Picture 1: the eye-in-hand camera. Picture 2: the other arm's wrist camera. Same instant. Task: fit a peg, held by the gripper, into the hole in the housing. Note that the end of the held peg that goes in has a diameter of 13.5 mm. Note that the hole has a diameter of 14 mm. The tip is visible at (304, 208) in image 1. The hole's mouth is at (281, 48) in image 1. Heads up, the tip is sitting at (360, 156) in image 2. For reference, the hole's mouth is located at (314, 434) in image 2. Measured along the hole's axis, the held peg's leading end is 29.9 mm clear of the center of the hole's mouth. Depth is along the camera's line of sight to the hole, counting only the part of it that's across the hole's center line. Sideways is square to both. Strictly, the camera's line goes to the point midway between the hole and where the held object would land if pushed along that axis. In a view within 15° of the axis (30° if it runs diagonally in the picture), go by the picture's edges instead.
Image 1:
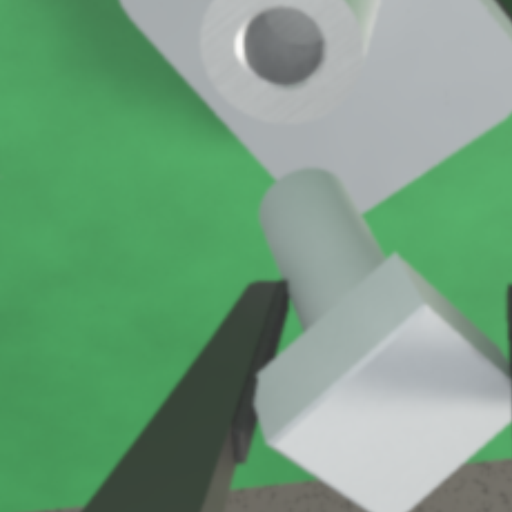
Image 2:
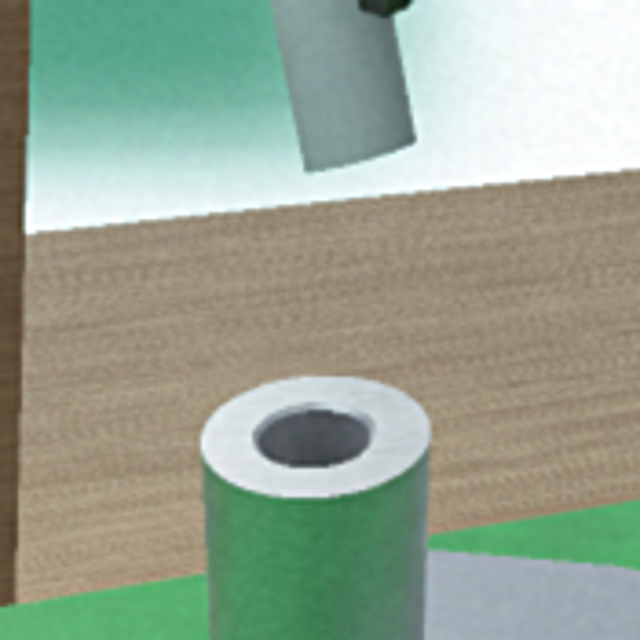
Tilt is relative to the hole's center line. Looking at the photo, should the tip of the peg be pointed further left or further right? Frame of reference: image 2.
It should be pointed further left.
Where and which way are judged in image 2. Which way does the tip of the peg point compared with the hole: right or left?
Right
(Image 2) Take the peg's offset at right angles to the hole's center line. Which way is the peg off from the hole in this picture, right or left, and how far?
Right, 5.5 mm
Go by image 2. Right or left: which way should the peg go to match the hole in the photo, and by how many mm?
Left, 5.5 mm
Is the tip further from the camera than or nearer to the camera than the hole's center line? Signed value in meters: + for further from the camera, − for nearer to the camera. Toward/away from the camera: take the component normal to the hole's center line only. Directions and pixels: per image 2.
0.0148
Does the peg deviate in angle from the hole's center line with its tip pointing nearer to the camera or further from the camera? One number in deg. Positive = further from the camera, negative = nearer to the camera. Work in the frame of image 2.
-21
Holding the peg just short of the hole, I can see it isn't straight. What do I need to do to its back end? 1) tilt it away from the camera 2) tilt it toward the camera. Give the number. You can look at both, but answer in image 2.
2
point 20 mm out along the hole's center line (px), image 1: (258, 94)
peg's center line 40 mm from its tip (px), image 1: (394, 396)
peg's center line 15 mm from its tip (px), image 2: (336, 32)
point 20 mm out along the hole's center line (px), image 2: (313, 293)
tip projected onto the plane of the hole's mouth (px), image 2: (359, 370)
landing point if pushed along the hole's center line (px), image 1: (330, 123)
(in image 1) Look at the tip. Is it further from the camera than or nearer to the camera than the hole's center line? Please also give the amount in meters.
further, 0.0097 m
